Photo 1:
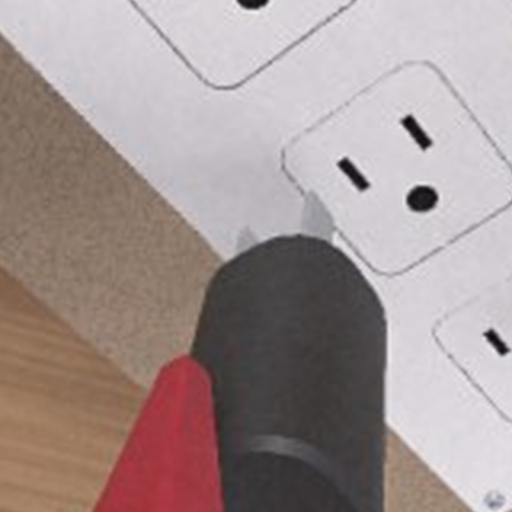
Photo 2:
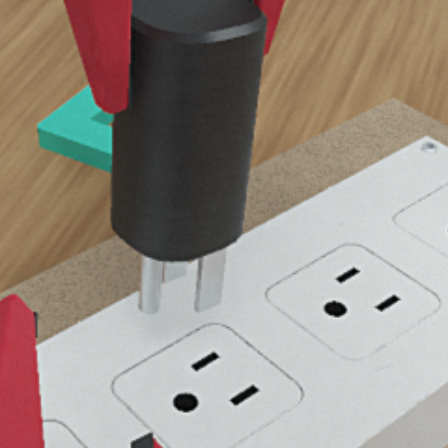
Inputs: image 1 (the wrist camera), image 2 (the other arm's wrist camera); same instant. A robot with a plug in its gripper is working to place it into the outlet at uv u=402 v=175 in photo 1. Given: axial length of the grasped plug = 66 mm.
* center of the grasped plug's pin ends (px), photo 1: (305, 247)
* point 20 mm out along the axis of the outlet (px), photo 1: (415, 240)
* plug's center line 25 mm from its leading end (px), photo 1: (293, 334)
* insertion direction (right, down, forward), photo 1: [-0.06, -0.61, 0.79]
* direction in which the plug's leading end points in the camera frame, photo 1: [0.04, -0.56, 0.83]
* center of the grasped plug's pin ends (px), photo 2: (171, 300)
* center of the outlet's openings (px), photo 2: (206, 389)
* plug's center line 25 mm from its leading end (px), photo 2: (178, 203)
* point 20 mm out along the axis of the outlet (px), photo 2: (209, 322)
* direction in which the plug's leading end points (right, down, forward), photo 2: [-0.04, 0.81, 0.59]
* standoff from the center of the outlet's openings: 11 mm
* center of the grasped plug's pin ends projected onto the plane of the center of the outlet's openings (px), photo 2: (171, 334)
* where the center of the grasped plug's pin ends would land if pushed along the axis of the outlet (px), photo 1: (303, 212)
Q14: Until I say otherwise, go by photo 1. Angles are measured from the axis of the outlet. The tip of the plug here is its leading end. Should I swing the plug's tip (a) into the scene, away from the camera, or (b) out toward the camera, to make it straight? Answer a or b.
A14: b
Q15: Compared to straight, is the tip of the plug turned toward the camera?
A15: No
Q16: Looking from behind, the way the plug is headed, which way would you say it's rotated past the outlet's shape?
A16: Clockwise.
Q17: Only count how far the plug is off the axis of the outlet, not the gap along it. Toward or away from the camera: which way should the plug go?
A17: Toward the camera
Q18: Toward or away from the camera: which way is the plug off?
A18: Away from the camera
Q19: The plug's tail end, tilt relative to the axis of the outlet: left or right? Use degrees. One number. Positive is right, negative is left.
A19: -5
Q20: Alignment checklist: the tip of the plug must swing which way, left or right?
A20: left
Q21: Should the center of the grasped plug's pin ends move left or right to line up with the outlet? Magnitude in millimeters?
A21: 17 mm right
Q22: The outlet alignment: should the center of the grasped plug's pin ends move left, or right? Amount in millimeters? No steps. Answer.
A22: 17 mm right
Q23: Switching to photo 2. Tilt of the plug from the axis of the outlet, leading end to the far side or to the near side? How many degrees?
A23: 6 degrees to the near side
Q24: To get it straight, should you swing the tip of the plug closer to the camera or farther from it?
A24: farther
